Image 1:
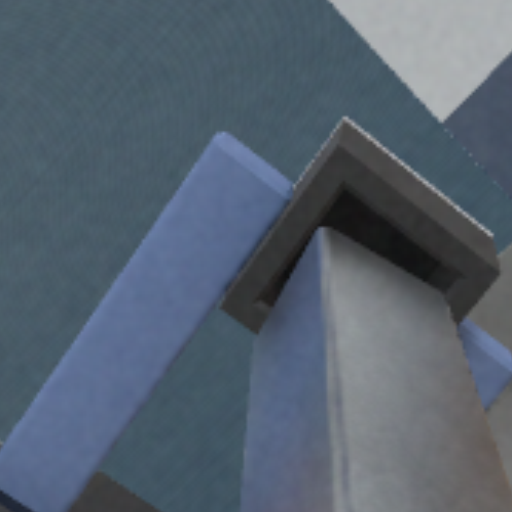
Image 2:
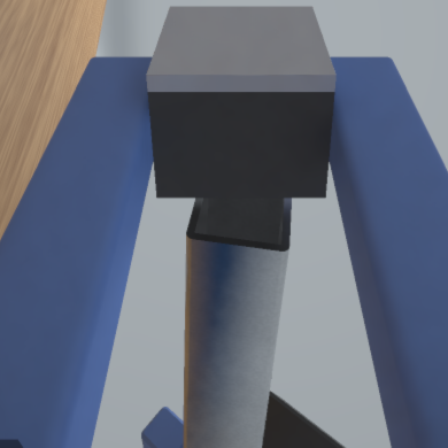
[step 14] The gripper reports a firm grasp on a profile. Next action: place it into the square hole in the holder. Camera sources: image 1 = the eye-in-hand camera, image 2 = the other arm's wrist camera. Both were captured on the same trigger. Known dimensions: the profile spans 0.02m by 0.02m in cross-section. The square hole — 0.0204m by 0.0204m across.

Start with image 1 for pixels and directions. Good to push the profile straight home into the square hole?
No. Swing the profile's rear end 4.0 deg left, pivoting on its leading end. Turn it 6.8 deg clockwise, as seen from its rear end. Move the profile 0.9 mm right and 0.8 mm toward the camera. Then slide it straight in.
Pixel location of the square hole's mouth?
(359, 290)
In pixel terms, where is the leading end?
(349, 323)
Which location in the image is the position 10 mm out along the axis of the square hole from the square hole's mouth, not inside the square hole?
(357, 310)
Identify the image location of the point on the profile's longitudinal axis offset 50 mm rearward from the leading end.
(366, 463)
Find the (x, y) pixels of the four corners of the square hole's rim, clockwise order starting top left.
(344, 189), (458, 278), (373, 385), (260, 302)
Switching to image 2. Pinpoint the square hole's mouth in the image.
(241, 147)
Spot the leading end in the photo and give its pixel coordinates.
(242, 206)
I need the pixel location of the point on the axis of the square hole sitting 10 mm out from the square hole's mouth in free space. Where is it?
(241, 187)
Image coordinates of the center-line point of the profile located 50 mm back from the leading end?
(230, 357)
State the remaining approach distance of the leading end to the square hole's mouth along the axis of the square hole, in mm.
14.1 mm
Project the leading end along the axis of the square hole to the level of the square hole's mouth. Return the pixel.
(242, 150)
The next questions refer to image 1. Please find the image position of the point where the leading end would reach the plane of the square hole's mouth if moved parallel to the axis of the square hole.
(352, 295)
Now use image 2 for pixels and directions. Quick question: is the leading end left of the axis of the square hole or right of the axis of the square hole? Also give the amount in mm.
right, 0.3 mm
